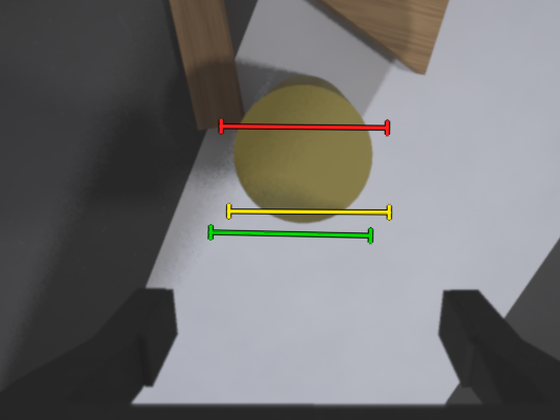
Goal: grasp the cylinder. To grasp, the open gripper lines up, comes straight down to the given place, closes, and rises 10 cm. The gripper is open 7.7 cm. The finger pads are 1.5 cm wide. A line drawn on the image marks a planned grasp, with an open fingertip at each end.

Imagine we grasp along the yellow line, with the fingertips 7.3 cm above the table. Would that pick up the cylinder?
No.
